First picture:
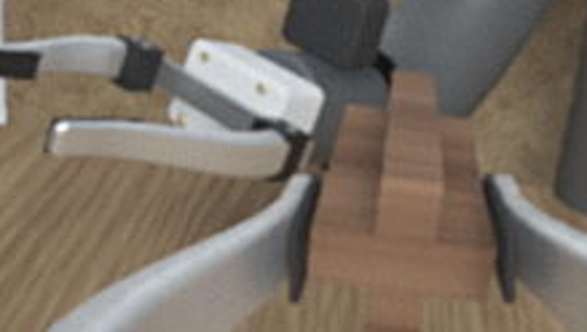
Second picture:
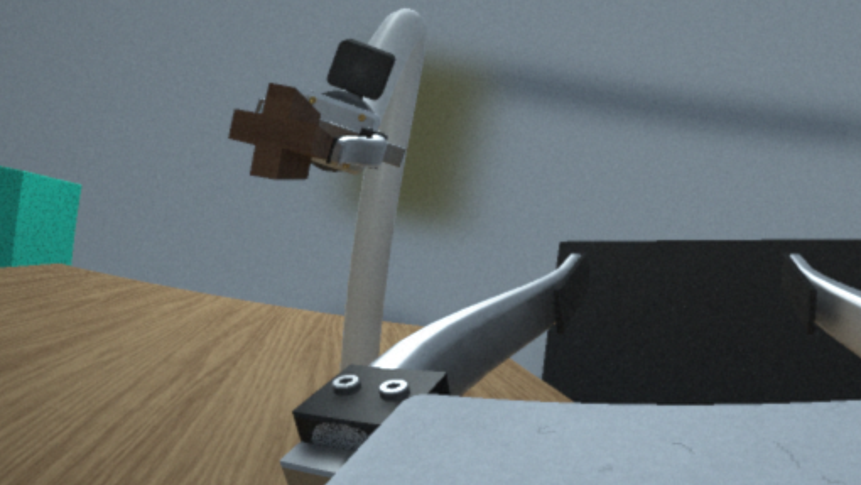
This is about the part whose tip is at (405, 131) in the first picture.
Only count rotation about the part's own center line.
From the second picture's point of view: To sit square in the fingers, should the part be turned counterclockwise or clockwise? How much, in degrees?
7° clockwise
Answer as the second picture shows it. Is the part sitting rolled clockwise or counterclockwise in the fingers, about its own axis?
Counterclockwise
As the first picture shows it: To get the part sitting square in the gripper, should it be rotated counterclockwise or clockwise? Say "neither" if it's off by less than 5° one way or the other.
Counterclockwise
